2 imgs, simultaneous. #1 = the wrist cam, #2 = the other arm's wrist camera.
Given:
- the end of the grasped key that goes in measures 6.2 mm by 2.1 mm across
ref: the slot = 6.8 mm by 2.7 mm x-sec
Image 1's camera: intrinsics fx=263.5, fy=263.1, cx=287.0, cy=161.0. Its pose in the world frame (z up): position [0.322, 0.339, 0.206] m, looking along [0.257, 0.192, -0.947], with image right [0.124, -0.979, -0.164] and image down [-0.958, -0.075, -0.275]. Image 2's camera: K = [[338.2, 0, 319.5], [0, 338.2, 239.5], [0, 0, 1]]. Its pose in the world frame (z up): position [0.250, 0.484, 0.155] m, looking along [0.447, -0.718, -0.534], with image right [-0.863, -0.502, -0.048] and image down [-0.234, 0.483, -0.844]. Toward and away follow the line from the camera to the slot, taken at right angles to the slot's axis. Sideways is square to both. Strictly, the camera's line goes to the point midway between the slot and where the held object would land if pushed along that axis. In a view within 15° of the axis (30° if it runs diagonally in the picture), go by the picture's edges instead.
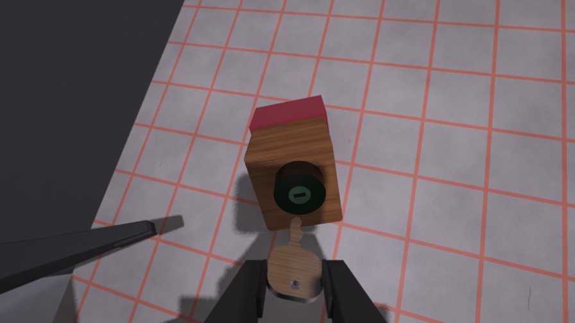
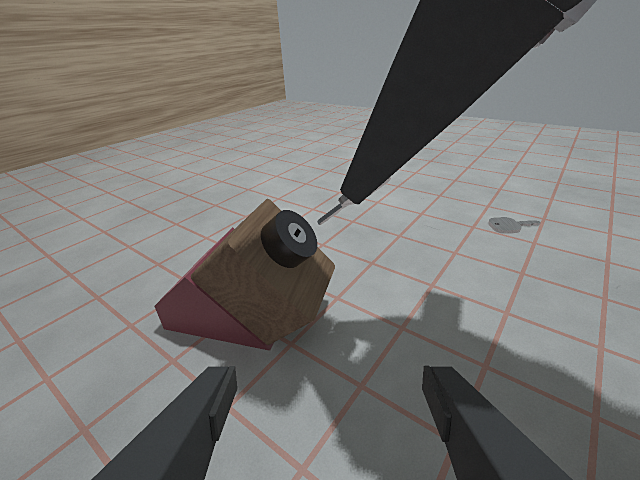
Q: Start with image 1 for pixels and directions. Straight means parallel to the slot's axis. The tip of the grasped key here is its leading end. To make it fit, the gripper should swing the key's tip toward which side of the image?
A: Left
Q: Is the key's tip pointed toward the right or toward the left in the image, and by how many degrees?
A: Toward the right, 3°
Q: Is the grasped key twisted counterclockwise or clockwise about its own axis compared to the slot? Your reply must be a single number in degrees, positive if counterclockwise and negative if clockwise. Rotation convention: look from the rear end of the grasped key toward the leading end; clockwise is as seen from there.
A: -25
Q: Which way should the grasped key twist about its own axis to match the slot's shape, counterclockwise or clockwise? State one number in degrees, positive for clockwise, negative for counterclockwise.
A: -25
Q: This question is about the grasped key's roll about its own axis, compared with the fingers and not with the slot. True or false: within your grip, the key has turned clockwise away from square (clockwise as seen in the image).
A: True
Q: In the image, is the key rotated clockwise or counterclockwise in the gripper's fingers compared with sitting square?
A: clockwise
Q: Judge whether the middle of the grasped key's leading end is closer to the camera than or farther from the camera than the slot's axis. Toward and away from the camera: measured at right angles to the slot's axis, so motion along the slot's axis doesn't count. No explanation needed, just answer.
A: Farther
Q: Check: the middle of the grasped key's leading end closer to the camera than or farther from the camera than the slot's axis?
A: Farther
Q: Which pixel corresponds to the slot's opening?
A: (299, 195)
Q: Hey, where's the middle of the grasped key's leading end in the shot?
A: (297, 218)
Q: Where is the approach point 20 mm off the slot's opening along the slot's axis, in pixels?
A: (300, 220)
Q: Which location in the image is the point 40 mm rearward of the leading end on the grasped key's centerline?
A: (293, 293)
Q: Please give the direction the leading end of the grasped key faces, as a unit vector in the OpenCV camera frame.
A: [0.06, -0.52, 0.85]
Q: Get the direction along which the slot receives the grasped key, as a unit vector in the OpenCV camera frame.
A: [0.02, -0.51, 0.86]
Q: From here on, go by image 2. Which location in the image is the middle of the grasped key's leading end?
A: (319, 223)
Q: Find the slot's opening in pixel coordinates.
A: (297, 232)
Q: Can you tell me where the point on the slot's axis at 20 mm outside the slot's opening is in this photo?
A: (323, 212)
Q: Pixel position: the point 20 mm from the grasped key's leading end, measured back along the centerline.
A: (347, 202)
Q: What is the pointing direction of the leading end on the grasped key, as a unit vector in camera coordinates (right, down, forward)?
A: [-0.67, 0.46, 0.58]
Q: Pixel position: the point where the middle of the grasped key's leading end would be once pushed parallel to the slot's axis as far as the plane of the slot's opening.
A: (299, 238)
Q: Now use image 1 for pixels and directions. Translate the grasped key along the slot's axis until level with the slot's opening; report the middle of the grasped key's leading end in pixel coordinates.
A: (296, 199)
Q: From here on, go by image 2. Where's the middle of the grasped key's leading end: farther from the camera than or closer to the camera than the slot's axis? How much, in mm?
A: Closer, 1.6 mm
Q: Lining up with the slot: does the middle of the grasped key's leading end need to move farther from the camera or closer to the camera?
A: Farther
